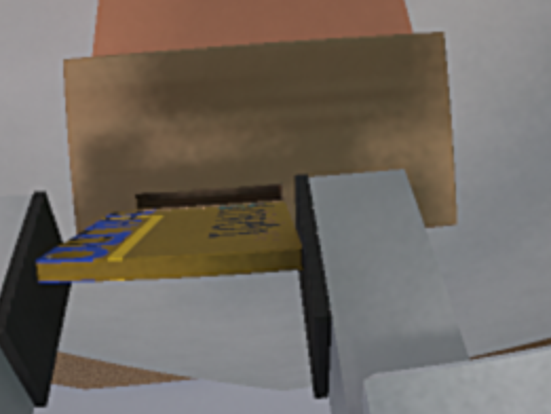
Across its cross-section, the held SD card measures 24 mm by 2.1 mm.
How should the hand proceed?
It's lined up and straight, so guide it straight in.
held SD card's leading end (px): (198, 215)
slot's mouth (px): (208, 197)
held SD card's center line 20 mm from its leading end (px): (181, 242)
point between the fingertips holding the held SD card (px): (175, 227)
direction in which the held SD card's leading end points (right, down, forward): [-0.01, 0.03, 1.00]
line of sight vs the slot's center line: 8.3°
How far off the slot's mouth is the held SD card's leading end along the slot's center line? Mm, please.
Can't tell exactly when looking along the axis: roughly 15 to 27 mm. A side view would settle it.
